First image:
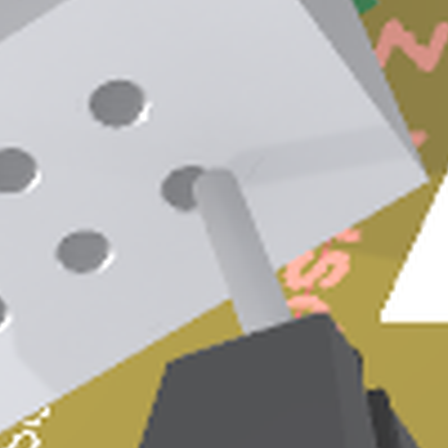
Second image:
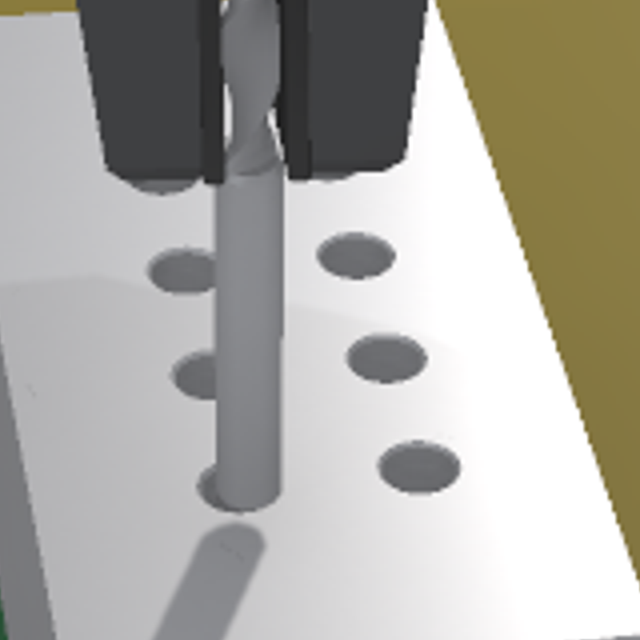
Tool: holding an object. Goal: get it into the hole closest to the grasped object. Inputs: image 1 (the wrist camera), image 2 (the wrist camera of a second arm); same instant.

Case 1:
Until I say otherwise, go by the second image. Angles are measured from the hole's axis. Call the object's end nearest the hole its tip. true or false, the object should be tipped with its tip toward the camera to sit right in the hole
true
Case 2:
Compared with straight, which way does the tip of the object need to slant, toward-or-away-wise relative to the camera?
Toward the camera
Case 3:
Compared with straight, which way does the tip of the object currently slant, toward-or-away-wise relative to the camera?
Away from the camera
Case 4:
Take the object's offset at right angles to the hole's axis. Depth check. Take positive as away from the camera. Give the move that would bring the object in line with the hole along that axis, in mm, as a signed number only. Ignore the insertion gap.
+2.3
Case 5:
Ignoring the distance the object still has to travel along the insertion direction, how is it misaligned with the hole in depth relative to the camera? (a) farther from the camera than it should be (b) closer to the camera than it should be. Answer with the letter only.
b
